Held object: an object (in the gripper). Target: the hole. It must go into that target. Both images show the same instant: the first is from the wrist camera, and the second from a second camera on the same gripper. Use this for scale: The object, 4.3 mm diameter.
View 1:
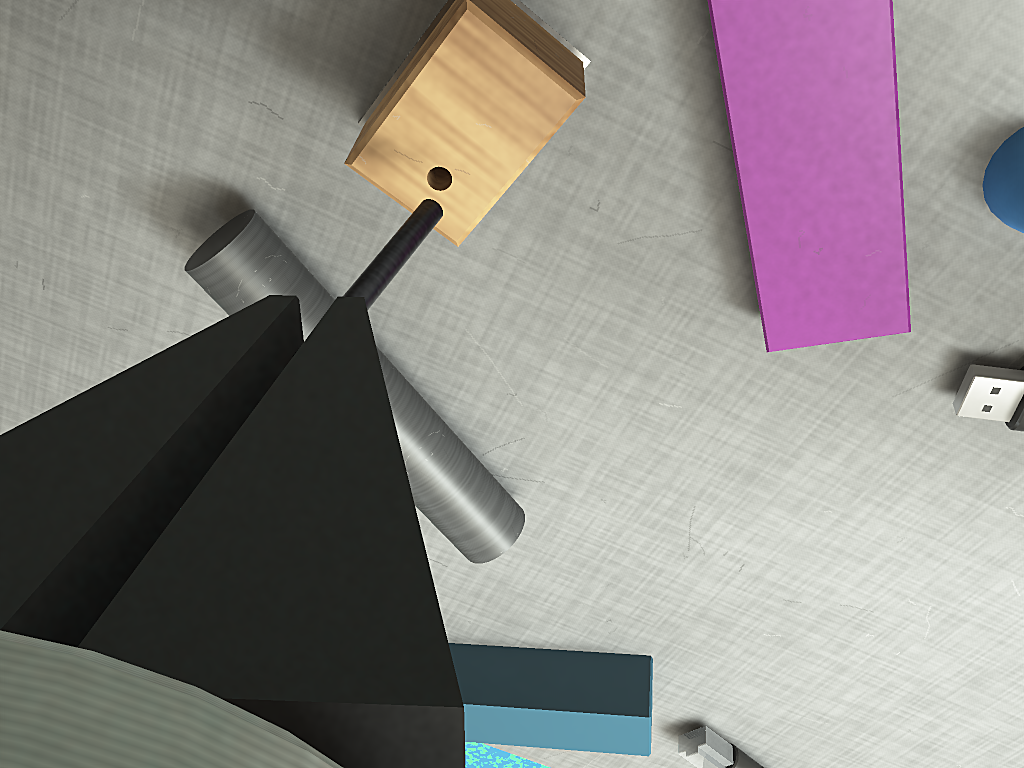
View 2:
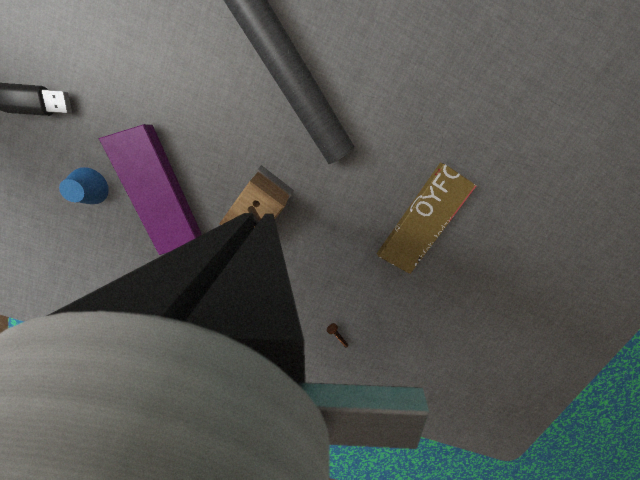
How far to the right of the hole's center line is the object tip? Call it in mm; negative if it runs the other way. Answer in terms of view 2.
0
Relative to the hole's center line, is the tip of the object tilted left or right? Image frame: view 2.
Left
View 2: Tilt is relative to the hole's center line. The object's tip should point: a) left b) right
b
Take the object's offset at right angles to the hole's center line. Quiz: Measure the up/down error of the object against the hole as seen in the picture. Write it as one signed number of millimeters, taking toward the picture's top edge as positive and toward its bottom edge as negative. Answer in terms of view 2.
+1 mm
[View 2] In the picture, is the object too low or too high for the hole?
It's too high in the picture.
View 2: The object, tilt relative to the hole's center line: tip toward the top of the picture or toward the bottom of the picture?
Down
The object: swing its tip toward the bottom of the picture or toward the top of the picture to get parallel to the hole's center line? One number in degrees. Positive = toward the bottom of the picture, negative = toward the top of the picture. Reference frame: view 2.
-10
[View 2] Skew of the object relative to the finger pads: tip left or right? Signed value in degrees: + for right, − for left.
-20
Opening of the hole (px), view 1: (439, 178)
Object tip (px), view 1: (431, 209)
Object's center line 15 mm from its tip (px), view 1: (391, 258)
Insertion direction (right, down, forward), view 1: [0.04, -0.55, 0.84]
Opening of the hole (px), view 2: (256, 203)
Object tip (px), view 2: (251, 209)
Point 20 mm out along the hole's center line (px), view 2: (248, 216)
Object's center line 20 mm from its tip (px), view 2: (254, 216)
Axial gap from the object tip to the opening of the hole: 12 mm
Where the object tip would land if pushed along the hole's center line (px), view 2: (256, 202)
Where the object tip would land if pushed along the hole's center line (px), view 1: (439, 183)
